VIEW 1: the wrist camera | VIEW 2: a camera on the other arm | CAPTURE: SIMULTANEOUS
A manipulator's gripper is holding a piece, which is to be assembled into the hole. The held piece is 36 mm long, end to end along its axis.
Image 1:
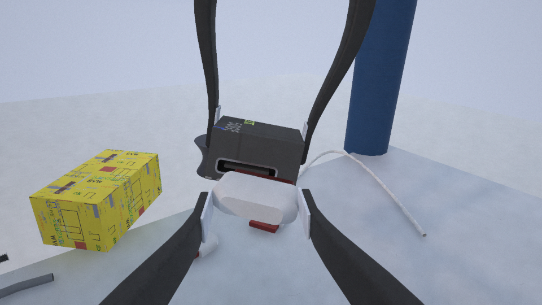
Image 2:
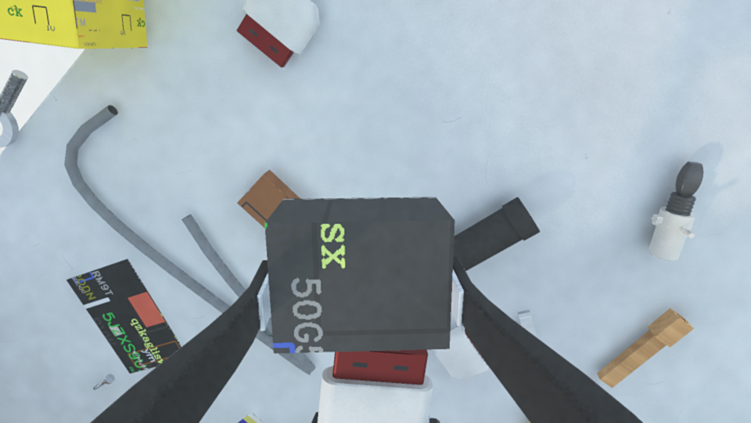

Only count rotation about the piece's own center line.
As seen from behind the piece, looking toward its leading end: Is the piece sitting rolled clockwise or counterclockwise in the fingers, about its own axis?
clockwise
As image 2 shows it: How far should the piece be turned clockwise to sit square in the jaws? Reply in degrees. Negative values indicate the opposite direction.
11
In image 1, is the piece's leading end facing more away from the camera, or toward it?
away
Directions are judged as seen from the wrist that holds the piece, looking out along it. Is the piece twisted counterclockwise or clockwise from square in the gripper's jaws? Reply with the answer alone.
clockwise
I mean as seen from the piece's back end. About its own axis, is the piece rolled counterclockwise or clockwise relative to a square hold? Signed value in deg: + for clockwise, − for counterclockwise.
11
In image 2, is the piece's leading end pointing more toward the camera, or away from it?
toward
